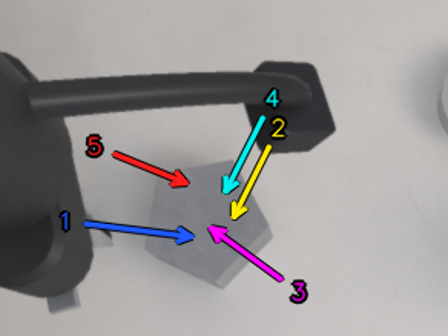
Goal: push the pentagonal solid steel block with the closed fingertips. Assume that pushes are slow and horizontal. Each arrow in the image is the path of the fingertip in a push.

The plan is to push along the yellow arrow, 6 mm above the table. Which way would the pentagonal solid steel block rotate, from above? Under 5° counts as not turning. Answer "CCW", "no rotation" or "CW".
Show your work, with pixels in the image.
The push goes from (268, 146) to (233, 217).
In the image, it goes mostly down.
The center of mass is at (208, 224). Projected to the push's height, it's at (211, 228).
The push's line passes right of the center of mass.
Pushing down, right of the center of mass, turns it clockwise.
Answer: CW
